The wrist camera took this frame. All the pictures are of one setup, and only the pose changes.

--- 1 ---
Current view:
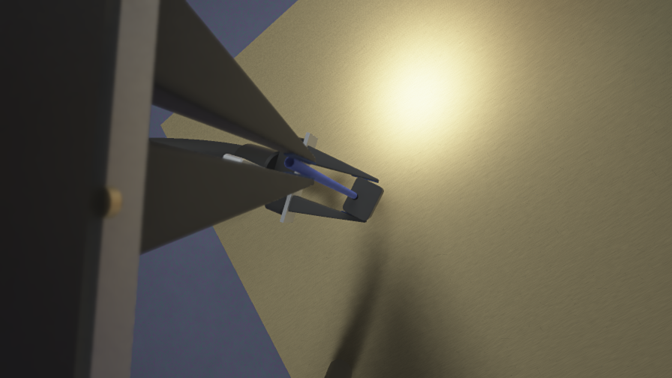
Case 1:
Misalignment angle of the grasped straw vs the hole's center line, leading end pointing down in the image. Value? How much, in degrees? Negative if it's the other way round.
+8.0
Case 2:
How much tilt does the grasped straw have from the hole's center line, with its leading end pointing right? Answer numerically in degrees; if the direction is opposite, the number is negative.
+6.1

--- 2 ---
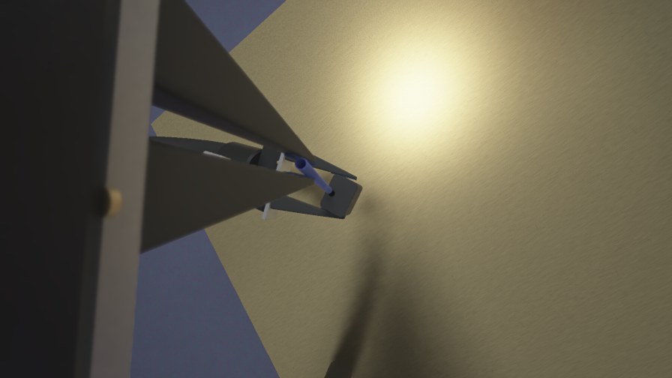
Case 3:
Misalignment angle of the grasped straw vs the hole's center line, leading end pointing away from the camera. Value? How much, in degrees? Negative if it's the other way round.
+9.4
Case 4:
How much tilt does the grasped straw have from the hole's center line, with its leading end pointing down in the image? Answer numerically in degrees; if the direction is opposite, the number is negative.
+5.7

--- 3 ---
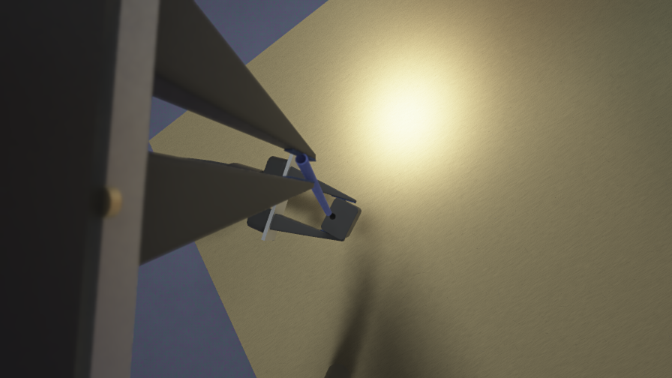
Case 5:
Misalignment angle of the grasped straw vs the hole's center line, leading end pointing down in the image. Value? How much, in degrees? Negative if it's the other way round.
+13.3
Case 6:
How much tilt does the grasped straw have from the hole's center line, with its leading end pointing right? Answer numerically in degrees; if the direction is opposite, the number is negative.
-7.5

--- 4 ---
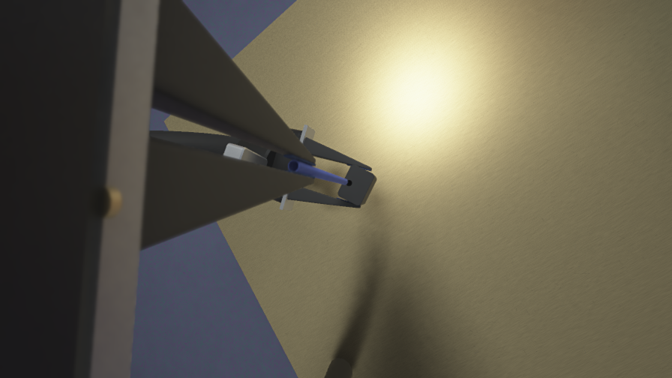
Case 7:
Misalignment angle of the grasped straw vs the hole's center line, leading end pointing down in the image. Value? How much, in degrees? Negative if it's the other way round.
0.0
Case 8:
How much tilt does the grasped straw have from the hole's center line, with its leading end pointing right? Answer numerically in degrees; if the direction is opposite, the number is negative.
0.0

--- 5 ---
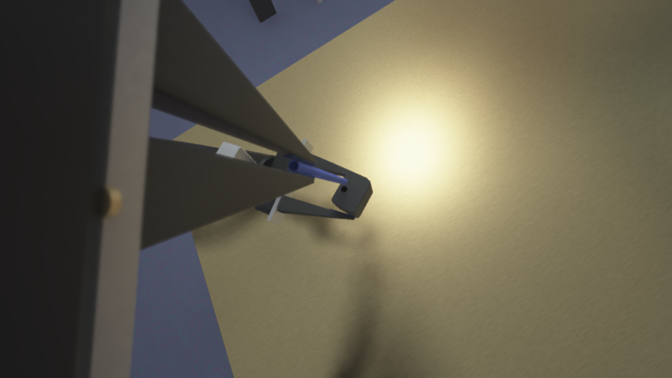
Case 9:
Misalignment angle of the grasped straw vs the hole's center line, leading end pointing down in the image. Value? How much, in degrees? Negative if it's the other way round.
-14.6
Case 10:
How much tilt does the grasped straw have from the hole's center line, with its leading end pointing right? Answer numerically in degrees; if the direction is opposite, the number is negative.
+2.5
